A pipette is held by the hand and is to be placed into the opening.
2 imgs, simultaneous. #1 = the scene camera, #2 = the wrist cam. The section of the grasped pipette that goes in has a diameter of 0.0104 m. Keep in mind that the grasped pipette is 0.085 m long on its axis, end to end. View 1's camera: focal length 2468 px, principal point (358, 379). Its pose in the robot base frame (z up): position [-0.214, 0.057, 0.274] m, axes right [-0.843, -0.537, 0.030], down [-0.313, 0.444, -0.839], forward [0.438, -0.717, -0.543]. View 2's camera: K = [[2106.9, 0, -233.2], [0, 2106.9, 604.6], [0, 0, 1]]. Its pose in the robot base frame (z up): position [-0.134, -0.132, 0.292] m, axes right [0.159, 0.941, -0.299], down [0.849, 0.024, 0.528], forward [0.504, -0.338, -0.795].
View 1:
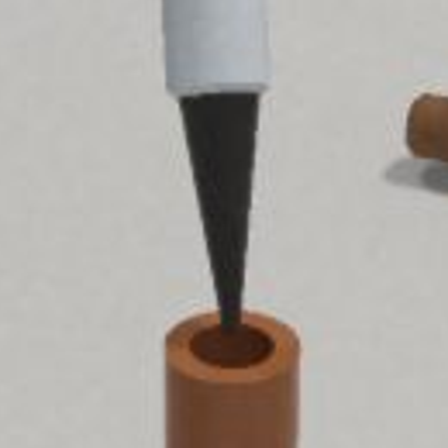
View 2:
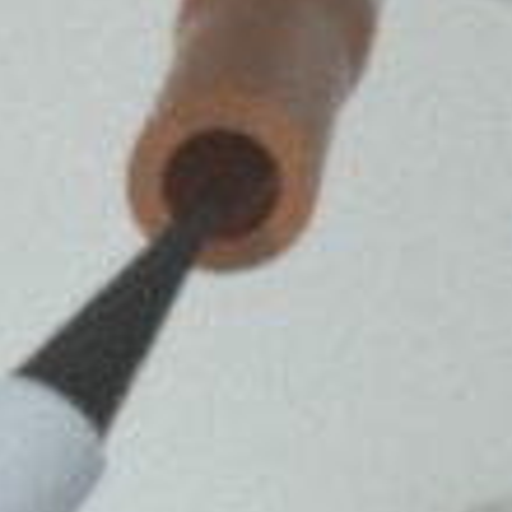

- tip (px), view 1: (231, 335)
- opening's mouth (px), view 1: (231, 345)
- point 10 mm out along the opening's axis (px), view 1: (232, 277)
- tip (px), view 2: (219, 191)
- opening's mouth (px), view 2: (220, 185)
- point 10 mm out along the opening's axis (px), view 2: (205, 227)
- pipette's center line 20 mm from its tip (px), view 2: (104, 344)
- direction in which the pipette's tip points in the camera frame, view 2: [0.57, -0.73, 0.37]
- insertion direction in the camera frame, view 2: [0.30, -0.53, 0.79]
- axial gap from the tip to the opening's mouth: 2 mm
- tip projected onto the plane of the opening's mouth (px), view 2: (221, 184)
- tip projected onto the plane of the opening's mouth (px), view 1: (231, 346)

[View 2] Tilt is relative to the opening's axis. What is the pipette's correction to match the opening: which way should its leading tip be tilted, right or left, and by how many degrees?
Left, 15 degrees

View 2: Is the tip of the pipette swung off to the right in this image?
Yes.

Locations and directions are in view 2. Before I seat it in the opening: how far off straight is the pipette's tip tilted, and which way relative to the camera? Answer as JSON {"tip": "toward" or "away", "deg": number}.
{"tip": "toward", "deg": 29}

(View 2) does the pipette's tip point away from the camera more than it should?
no

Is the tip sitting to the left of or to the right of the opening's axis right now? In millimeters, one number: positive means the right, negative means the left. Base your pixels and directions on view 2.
0

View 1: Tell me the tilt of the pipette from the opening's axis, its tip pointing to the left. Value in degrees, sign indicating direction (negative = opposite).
-3

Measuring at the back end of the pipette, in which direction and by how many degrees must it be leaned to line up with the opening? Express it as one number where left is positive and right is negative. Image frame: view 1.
-3°

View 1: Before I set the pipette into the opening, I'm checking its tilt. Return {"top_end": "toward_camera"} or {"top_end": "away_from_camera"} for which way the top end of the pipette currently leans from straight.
{"top_end": "away_from_camera"}

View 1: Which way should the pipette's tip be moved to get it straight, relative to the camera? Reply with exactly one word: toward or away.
away
